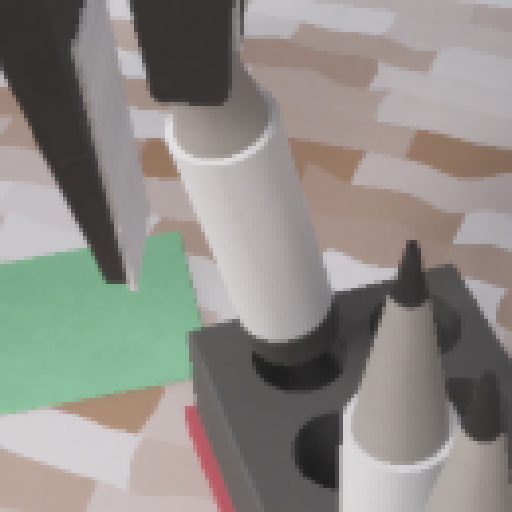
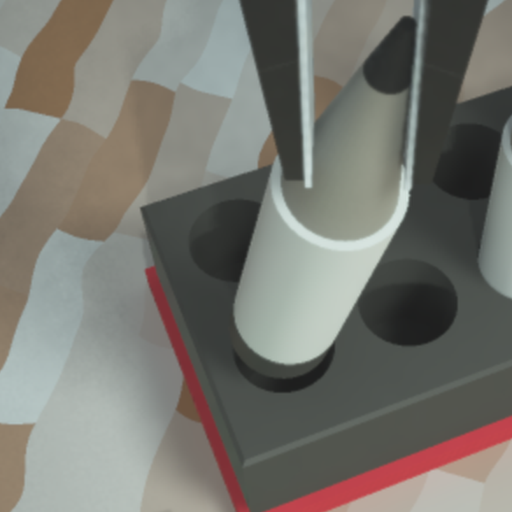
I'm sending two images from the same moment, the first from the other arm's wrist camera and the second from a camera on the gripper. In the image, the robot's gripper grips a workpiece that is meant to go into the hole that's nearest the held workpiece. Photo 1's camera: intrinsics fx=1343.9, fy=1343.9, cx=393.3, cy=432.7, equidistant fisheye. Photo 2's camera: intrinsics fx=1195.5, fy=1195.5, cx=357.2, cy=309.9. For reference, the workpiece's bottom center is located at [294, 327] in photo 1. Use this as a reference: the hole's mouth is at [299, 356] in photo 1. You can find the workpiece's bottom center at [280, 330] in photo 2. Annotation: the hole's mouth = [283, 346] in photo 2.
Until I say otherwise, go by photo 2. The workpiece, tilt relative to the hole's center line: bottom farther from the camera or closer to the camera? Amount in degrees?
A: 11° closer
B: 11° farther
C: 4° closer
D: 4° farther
B

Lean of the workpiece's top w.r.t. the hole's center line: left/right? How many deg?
right, 9°

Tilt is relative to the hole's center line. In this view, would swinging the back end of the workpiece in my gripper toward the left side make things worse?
No

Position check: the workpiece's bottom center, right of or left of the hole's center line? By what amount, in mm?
left, 0.3 mm

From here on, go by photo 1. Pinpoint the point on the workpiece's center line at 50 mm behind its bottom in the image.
[238, 170]

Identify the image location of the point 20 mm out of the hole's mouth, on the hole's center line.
[298, 288]

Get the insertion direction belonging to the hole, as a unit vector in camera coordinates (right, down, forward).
[-0.04, 0.62, 0.78]

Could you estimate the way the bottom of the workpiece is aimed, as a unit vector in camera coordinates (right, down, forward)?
[0.13, 0.47, 0.87]

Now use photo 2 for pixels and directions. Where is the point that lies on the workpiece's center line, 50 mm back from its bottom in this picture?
[325, 222]

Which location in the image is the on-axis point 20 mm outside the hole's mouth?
[279, 294]

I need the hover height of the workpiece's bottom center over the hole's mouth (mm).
8.3 mm

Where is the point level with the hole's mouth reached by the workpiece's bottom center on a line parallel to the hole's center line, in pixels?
[282, 350]

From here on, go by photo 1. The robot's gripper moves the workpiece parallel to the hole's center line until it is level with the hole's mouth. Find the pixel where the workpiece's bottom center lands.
[295, 355]
